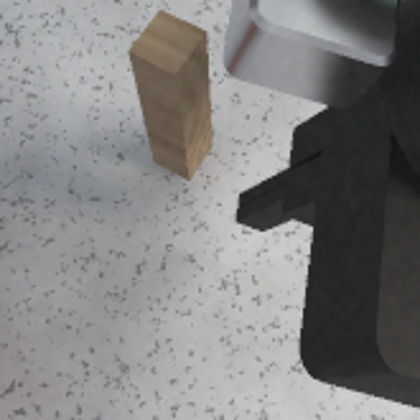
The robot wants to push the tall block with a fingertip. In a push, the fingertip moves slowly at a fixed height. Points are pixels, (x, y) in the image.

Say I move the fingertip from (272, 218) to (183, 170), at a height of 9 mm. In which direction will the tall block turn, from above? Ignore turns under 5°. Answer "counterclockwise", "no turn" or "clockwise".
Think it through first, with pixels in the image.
In the image, it goes mostly left.
The center of mass is at (176, 105). Projected to the push's height, it's at (182, 145).
The push's line passes below the center of mass.
Pushing left, below the center of mass, turns it clockwise.
Answer: clockwise
